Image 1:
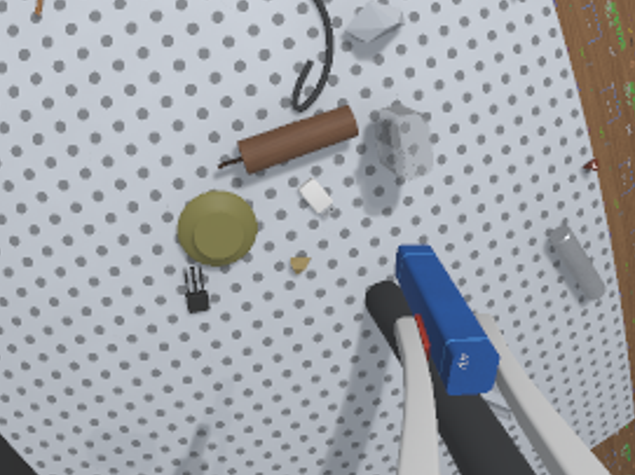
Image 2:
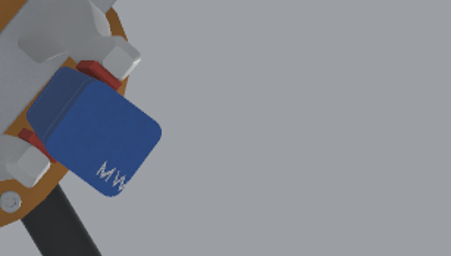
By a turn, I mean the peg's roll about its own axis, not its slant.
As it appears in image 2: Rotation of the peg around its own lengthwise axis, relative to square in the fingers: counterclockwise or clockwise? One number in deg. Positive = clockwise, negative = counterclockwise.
-4.1
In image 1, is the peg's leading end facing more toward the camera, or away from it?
Away
